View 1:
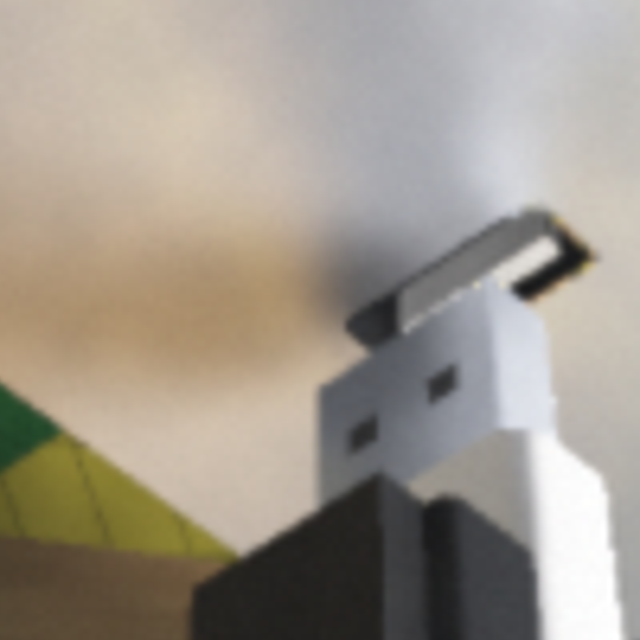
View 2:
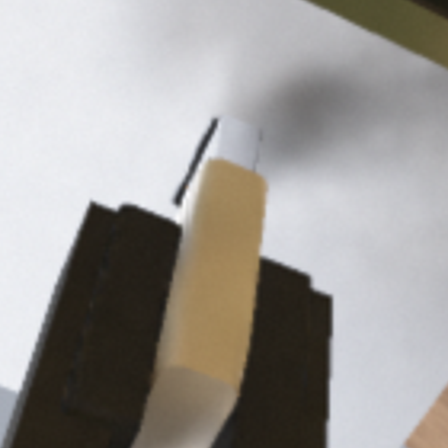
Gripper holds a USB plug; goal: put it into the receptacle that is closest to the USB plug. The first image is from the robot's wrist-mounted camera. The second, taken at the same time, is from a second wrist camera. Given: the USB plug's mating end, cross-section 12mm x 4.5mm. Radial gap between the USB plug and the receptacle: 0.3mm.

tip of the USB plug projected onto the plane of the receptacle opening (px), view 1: (426, 317)
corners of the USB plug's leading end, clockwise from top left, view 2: (223, 112), (262, 129), (220, 213), (182, 198)
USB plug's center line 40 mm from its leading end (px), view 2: (176, 410)
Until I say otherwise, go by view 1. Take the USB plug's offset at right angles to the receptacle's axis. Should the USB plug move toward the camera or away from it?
toward
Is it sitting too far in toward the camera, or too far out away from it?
Too far out away from it
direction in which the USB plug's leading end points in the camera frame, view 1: [0.02, -0.72, 0.69]
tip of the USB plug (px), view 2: (221, 164)
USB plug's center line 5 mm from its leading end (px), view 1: (431, 423)
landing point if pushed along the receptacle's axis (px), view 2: (224, 151)
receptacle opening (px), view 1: (469, 292)
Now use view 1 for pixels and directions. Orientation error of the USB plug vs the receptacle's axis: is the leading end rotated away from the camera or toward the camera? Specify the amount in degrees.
0°
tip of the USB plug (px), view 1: (428, 354)
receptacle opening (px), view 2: (213, 170)
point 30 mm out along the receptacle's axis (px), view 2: (181, 337)
